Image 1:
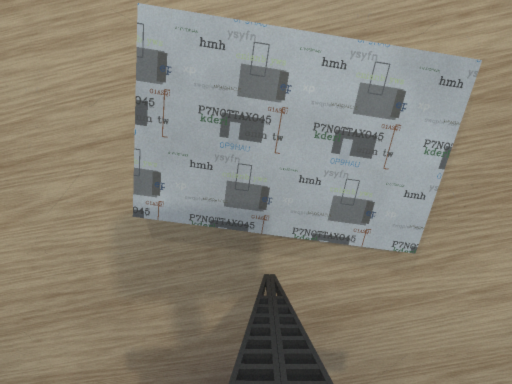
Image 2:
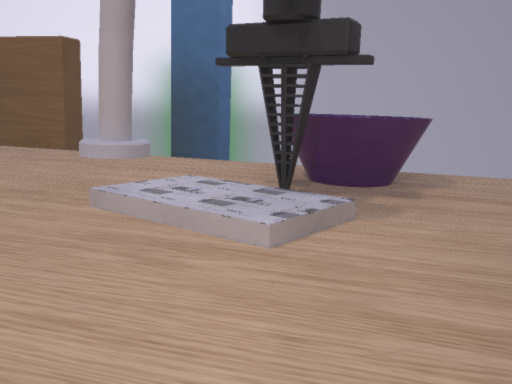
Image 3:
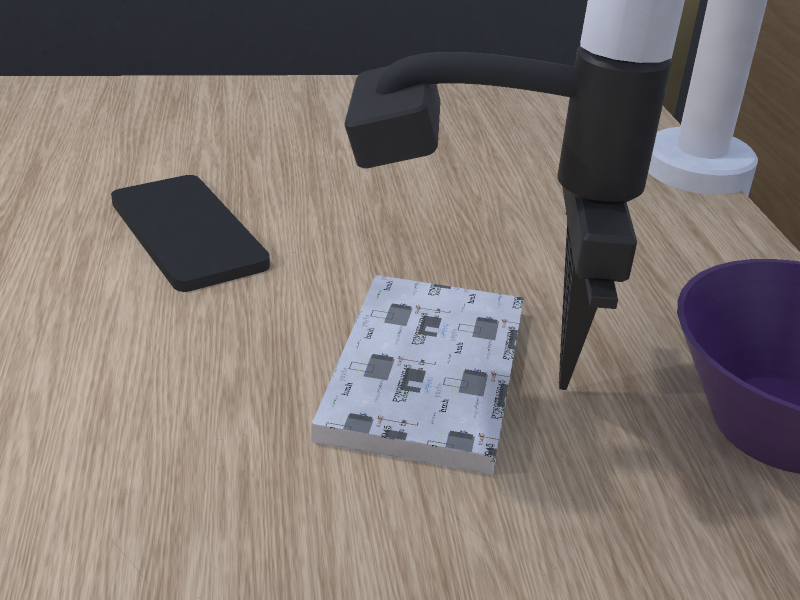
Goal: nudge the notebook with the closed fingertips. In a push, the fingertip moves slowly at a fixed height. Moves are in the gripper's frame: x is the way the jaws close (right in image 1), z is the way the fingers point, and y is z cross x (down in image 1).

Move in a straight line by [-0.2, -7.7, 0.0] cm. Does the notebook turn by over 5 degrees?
Yes.
